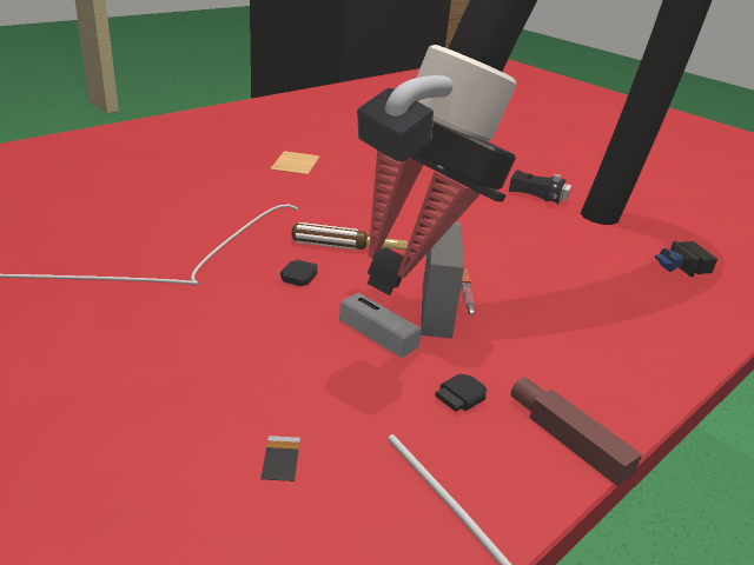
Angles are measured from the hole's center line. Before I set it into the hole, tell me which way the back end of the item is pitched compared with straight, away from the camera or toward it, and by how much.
Away from the camera by 14°
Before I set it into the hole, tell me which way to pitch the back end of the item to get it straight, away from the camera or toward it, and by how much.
Toward the camera by 14°
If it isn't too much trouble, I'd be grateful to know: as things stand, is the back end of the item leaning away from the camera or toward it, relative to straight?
Away
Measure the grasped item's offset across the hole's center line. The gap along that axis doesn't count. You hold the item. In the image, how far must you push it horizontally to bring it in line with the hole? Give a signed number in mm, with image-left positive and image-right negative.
+6.9 mm
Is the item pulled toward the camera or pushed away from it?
pushed
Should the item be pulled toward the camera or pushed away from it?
pulled
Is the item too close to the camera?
No.
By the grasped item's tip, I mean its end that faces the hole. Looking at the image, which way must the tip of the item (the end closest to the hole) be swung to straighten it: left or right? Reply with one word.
right
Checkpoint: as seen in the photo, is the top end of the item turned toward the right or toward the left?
right
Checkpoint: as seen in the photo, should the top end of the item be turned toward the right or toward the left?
left
